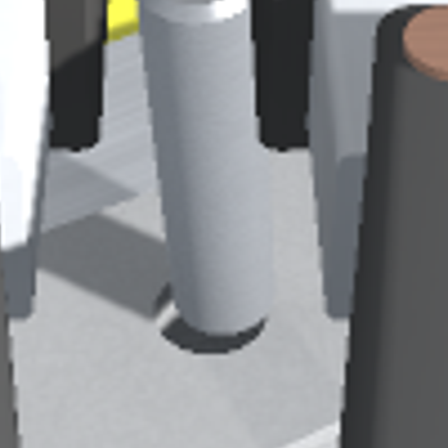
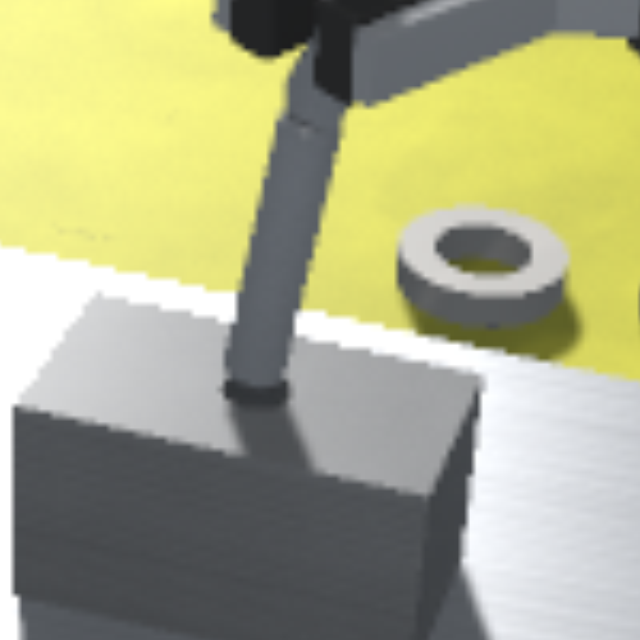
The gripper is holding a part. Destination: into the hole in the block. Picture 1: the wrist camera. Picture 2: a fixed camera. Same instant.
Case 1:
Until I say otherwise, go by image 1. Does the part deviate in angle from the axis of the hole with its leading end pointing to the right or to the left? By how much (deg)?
3.4° right
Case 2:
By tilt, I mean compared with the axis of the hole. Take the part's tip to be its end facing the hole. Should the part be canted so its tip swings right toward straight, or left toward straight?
Left
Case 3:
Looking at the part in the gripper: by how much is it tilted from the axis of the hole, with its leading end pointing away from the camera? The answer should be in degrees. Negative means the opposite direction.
7.8
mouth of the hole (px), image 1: x=210, y=311
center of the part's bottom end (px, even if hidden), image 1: x=224, y=297
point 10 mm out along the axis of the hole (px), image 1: x=211, y=235
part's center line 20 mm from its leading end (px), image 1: x=212, y=158
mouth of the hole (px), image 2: x=257, y=390
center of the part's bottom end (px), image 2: x=252, y=374
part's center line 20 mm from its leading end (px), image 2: x=280, y=252
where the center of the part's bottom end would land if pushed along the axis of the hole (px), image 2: x=251, y=386
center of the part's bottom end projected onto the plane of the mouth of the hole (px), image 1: x=223, y=312
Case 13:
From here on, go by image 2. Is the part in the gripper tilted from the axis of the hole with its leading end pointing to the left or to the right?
left
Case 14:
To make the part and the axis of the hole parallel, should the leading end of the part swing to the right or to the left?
right
